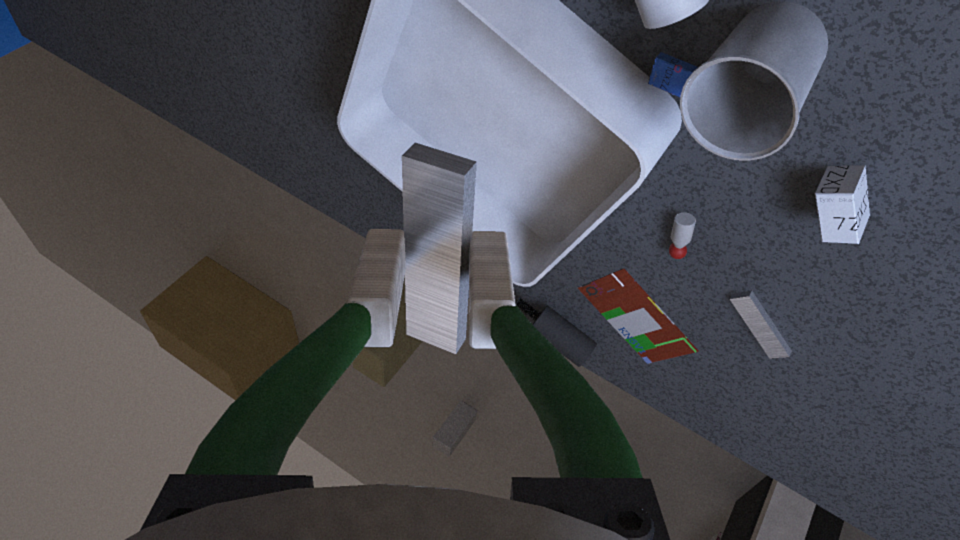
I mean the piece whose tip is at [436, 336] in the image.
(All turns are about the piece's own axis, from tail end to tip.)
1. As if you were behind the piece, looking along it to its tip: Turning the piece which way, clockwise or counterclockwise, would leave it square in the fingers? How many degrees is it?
25 degrees counterclockwise
